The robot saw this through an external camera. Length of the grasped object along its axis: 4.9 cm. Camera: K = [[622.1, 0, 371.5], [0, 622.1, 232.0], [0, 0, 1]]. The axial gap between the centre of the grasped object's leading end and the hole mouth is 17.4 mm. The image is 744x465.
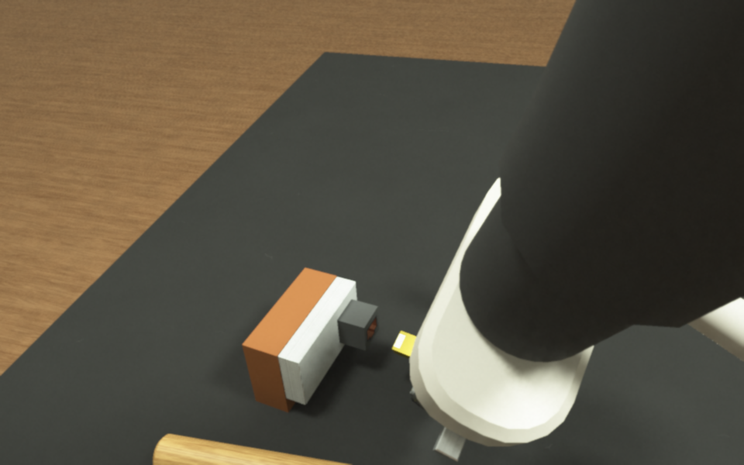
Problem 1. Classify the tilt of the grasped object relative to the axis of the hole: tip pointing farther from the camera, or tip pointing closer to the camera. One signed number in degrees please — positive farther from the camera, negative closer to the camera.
4.1

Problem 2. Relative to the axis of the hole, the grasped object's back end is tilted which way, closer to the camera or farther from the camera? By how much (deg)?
closer, 4.1 degrees

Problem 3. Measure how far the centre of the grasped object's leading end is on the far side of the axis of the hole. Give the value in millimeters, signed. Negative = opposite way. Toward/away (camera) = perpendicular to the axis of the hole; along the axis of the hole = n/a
-2

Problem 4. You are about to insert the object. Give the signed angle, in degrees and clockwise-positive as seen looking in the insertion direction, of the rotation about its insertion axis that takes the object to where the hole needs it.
+24.1°

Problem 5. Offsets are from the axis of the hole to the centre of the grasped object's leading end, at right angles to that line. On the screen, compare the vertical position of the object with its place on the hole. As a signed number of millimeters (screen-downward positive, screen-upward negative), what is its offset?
+3 mm

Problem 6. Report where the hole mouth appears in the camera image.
(371, 328)

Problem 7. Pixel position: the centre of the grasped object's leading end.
(397, 341)

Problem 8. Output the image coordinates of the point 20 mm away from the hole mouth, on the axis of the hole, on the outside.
(404, 337)

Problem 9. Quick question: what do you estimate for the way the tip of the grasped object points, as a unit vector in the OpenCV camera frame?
[-0.86, -0.27, 0.43]

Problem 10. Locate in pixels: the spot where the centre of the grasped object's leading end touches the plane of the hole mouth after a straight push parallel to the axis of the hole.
(369, 333)

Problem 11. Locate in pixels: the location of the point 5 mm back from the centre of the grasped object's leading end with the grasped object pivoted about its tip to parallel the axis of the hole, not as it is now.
(405, 344)

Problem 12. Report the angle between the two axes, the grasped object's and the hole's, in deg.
6.3 degrees
